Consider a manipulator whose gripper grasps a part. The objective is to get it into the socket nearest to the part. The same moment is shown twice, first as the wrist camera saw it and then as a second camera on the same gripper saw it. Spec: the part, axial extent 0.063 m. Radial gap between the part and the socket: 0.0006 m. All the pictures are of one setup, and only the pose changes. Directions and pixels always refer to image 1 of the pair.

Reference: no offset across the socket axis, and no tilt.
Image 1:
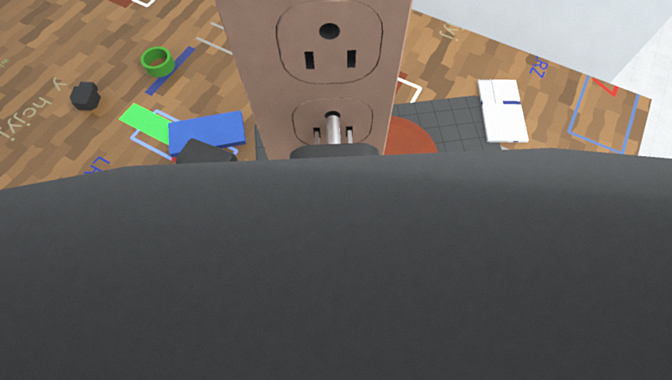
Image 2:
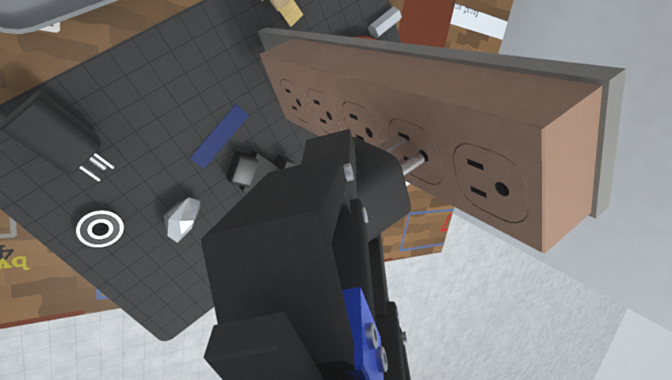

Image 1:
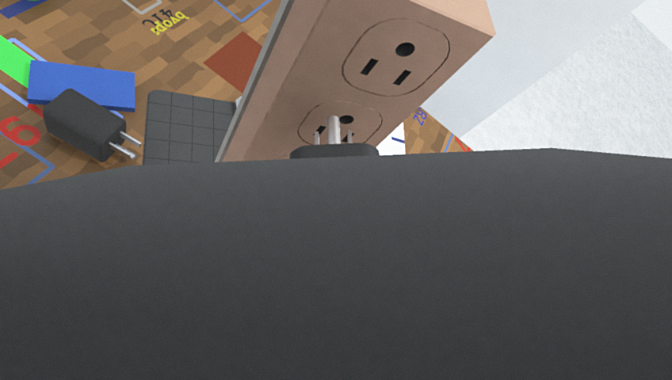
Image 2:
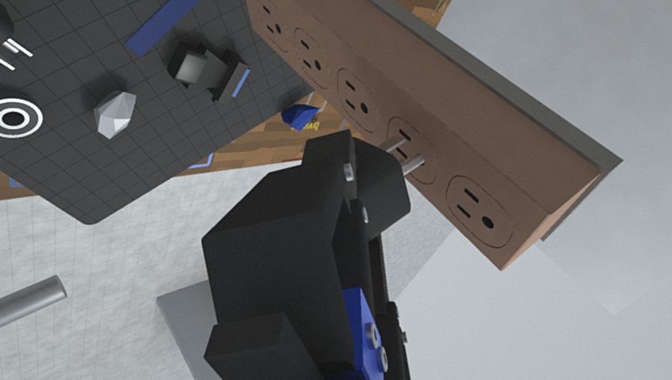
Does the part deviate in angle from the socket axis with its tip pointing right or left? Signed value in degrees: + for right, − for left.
0
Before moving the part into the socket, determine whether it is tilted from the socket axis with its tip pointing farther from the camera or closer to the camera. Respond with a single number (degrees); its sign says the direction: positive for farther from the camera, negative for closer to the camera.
0
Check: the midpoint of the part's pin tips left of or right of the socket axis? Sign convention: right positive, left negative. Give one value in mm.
-3

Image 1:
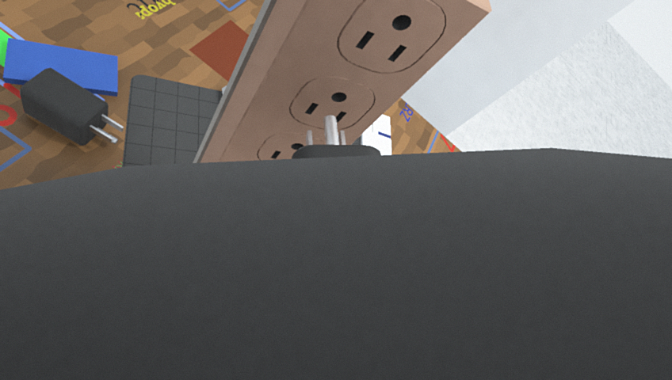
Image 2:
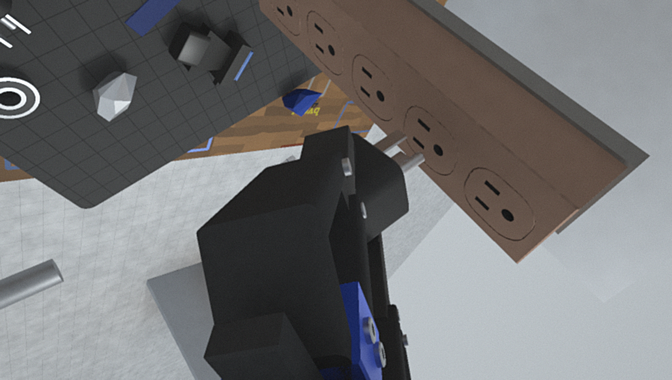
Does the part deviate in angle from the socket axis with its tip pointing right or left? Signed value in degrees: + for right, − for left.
-3
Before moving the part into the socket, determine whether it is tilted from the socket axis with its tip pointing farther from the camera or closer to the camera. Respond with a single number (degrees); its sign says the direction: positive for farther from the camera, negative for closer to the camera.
-2
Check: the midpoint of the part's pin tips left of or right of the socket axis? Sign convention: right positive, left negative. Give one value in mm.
-2
